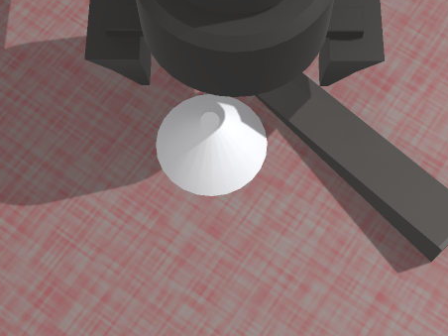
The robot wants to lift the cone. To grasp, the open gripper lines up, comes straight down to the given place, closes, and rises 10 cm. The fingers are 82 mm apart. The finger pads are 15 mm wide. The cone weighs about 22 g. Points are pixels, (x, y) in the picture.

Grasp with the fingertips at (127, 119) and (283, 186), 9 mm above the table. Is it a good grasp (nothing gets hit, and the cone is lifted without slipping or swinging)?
No
